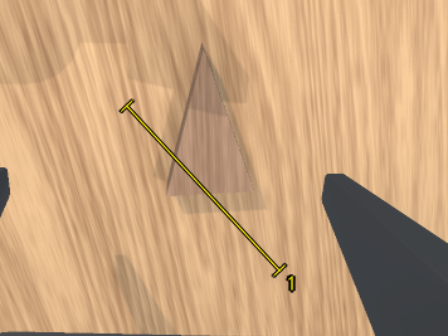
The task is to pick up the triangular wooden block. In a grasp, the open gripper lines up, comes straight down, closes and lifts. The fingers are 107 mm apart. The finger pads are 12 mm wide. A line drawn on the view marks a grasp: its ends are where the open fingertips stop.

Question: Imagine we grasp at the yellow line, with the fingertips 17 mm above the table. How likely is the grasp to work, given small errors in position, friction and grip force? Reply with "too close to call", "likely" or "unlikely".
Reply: unlikely
